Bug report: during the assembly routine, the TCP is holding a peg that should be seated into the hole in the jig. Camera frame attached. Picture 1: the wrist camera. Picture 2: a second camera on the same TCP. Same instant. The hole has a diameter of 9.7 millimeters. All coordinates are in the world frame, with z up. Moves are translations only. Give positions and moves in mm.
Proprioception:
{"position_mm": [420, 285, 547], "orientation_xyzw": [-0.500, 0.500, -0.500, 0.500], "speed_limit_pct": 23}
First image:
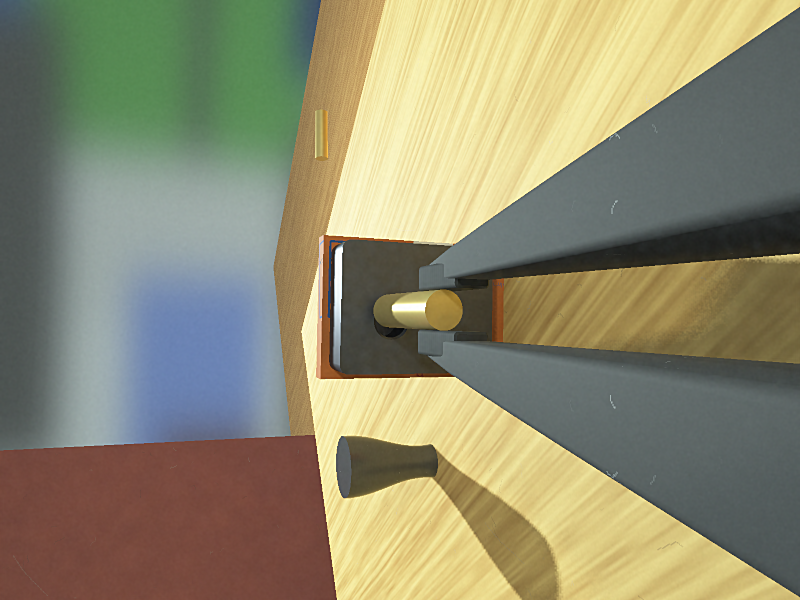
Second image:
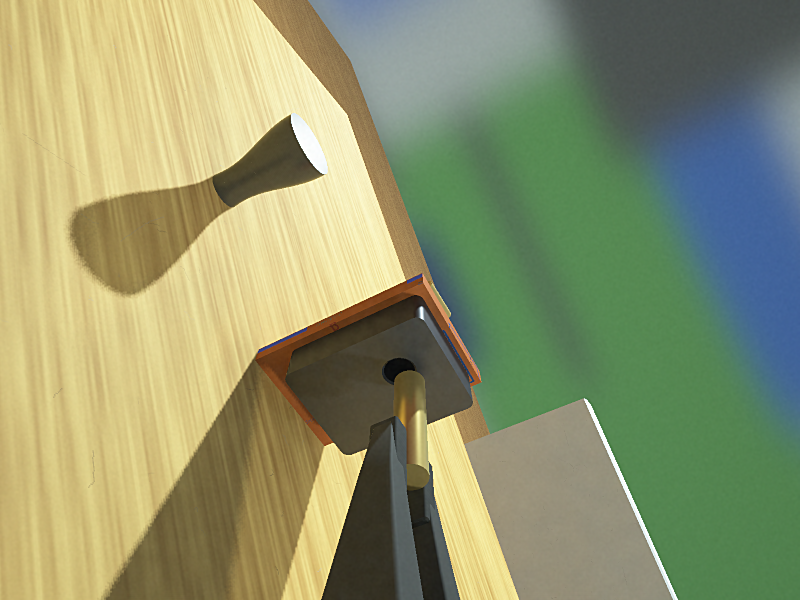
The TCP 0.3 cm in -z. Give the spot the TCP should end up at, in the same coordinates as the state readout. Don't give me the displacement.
[420, 285, 544]
